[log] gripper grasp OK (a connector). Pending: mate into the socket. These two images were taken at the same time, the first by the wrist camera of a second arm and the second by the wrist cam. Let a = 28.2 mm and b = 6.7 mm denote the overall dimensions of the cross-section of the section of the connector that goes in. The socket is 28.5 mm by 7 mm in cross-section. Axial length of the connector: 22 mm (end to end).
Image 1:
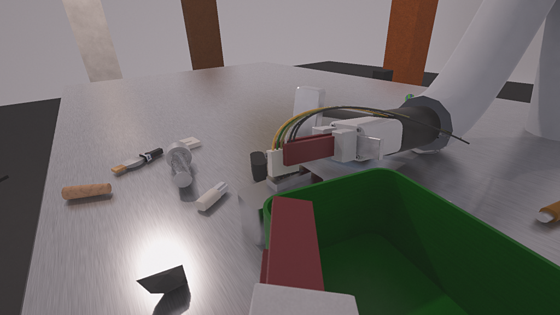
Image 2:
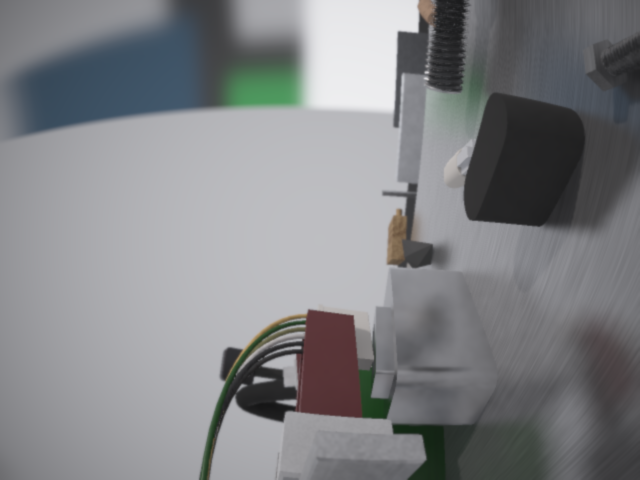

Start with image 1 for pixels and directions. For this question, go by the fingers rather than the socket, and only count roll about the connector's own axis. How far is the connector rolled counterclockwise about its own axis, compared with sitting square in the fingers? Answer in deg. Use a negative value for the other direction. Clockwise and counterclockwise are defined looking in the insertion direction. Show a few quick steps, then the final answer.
Across its leading end, its midline runs from (270, 176) to (296, 170)
Square in the fingers, that would run from (270, 176) to (296, 170)
So it's rolled about 0°
So: 0

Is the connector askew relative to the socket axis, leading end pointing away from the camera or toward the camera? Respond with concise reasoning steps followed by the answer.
If it were straight, the connector would be seen about 60° from end-on
It's seen about 71° from end-on
Its rear end leans 71 - 60 = 11° away from the camera, so its leading end points toward the camera
So: toward
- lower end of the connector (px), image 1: (284, 173)
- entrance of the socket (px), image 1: (288, 174)
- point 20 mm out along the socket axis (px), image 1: (288, 154)
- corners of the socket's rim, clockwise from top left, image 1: (273, 177), (299, 167), (304, 170), (277, 180)
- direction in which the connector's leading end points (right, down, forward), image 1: [0.03, 0.96, 0.27]
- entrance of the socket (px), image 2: (373, 349)
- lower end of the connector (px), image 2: (369, 339)
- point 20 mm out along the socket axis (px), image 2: (325, 345)
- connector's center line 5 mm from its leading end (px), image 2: (357, 338)
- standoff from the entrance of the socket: 2.1 mm
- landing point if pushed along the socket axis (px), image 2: (374, 340)
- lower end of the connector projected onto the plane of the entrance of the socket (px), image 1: (284, 175)

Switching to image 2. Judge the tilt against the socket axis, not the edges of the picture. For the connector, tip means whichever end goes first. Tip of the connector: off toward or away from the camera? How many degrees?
Away, 11°

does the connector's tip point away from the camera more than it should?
yes
